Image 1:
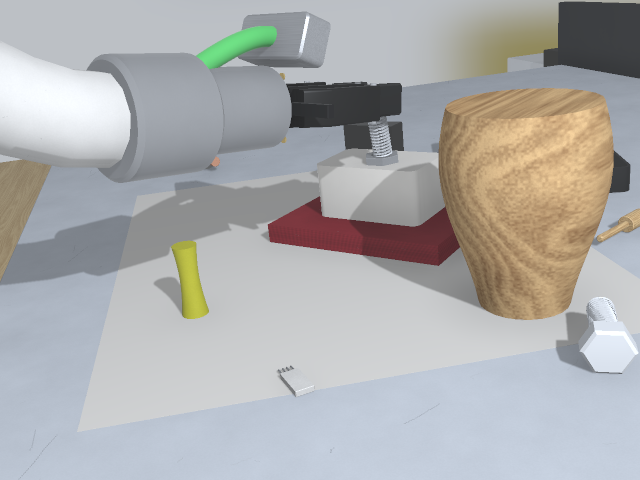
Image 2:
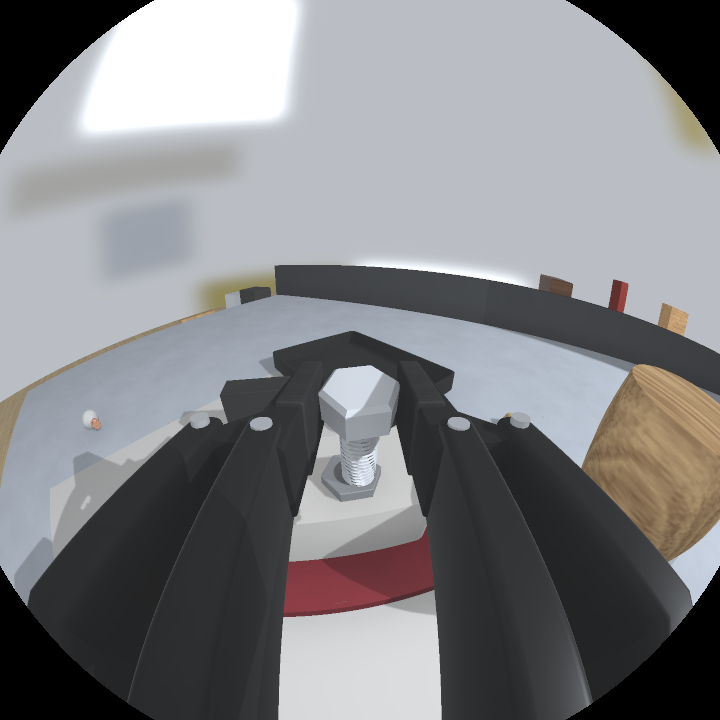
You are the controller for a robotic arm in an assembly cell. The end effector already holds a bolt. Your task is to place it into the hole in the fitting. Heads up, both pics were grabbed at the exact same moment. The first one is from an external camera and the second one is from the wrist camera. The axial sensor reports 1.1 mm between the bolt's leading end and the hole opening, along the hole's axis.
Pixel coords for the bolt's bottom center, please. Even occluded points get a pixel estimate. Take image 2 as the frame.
[358, 473]
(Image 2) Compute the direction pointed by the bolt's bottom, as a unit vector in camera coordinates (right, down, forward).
[-0.01, 0.84, 0.54]
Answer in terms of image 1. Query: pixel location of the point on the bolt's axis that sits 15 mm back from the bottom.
[380, 136]
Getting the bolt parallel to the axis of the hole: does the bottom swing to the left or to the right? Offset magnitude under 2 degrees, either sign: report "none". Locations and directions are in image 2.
none
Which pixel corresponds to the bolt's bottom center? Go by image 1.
[382, 153]
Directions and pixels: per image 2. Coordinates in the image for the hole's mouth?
[351, 471]
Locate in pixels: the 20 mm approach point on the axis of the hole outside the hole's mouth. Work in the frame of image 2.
[350, 441]
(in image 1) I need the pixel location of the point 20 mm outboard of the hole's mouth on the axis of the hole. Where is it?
[379, 130]
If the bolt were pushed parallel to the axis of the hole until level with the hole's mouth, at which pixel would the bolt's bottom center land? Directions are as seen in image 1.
[383, 155]
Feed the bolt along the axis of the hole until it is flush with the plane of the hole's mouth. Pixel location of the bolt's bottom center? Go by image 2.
[358, 474]
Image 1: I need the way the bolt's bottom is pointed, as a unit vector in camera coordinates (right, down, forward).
[0.19, 0.88, 0.43]
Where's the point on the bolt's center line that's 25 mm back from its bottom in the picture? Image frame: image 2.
[359, 440]
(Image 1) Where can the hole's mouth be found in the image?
[381, 154]
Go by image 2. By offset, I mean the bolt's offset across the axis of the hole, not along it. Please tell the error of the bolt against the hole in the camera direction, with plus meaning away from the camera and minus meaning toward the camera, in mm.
-2 mm
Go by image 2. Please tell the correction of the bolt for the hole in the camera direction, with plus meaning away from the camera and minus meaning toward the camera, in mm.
+2 mm
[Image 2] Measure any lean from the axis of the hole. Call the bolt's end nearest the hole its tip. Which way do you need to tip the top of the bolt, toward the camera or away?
away
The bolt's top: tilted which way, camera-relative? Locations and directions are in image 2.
Toward the camera.
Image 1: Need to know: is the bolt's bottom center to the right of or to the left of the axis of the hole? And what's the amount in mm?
Right, 1 mm
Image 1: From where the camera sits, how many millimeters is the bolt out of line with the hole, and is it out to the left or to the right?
1 mm, to the right
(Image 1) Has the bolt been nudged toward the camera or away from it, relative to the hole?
Toward it
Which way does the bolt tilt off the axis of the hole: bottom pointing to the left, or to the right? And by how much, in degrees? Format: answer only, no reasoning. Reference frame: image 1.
Right, 5 degrees
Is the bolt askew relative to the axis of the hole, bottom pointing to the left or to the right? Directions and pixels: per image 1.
Right
